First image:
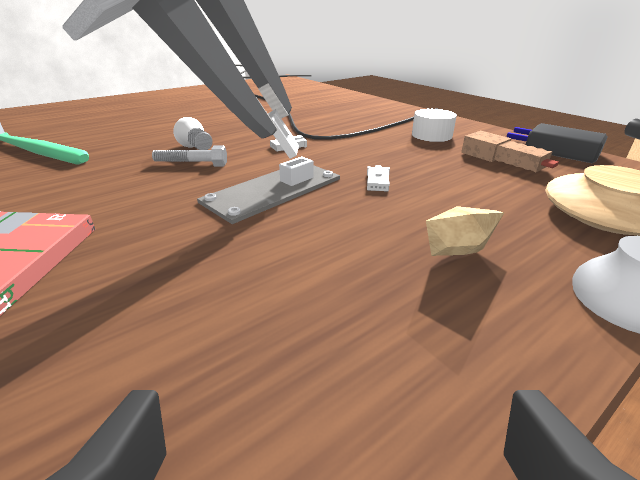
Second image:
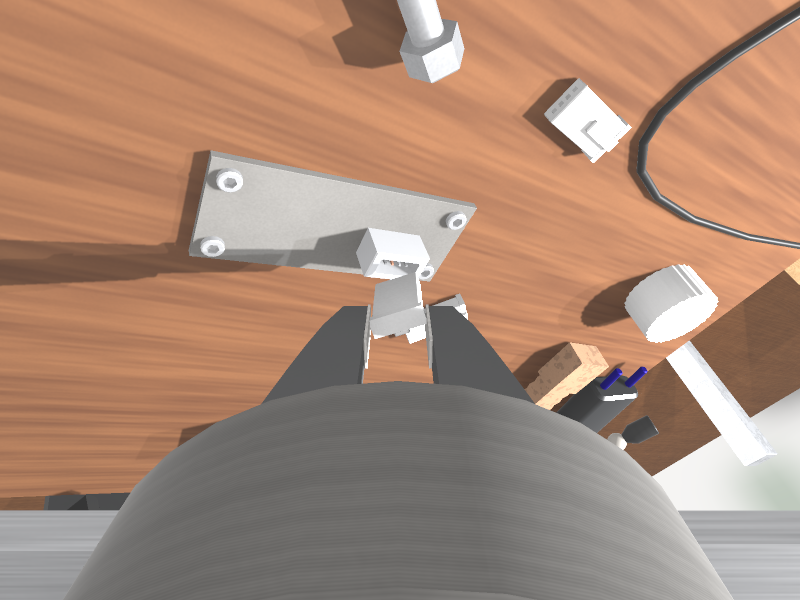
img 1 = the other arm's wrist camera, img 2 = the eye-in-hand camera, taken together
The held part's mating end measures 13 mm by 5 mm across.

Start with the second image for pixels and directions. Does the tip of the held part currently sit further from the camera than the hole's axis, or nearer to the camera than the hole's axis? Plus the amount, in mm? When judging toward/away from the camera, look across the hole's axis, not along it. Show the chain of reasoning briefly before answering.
The second image: tip at [398, 285], hole at [397, 268]
The first image: tip at [294, 152], hole at [296, 162]
Let g be the gap along the axis, d the offset away from the second image's camera, and s the offset to the right in the second image
s ≈ -1.7 mm
In the second image it looks 4.7 mm out along the axis: 0.76 g + 0.65 d = 4.7
In the first image it looks -0.9 mm across the axis (right is positive): 0.99 d + 0.17 s = -0.9
Solving: g = 6.7 mm, d = -0.6 mm
=> Nearer, 0.6 mm
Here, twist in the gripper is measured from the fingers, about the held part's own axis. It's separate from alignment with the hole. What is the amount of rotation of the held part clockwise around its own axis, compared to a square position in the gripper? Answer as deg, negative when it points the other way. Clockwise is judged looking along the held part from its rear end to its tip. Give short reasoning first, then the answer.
Across its tip, its midline runs from [377, 291] to [418, 278]
Square in the fingers, that would run from [376, 285] to [419, 285]
So it's rolled about 18° anticlockwise
=> -18
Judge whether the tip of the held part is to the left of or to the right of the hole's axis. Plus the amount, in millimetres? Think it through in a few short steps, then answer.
Tip at [398, 285], hole at [397, 268]
Gap along the axis ≈ 6.8 mm
Pushed straight in, it lands at [391, 269]
Its miss has a component of 5.6 px to the left
Scale that way ≈ 3.23 px/mm
Offset = 5.6 / 3.23 = 1.7 mm
=> Left, 1.7 mm
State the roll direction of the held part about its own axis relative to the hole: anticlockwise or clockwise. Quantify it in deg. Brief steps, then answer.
Across its tip, its midline runs from [377, 291] to [418, 278]
Matched to the hole, that would run from [377, 277] to [418, 292]
So it's rolled about 39° anticlockwise
=> Anticlockwise, 39°
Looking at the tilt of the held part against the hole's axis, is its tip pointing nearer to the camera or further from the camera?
Further
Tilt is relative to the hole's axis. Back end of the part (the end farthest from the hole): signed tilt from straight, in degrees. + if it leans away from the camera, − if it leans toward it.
-30°
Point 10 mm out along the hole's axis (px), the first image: [295, 146]
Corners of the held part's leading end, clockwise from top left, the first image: [292, 149], [299, 145], [297, 155], [289, 159]
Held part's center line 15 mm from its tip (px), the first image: [280, 131]
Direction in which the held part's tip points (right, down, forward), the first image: [0.51, 0.68, 0.53]
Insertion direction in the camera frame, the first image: [0.00, 0.84, 0.54]
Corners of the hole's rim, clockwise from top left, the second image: [381, 259], [420, 264], [412, 276], [374, 272]
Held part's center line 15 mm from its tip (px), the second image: [398, 305]
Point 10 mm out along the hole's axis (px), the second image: [406, 292]
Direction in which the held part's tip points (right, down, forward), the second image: [0.00, -0.39, 0.92]
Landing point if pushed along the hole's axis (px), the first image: [295, 163]
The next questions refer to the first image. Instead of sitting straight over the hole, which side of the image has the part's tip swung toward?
Right
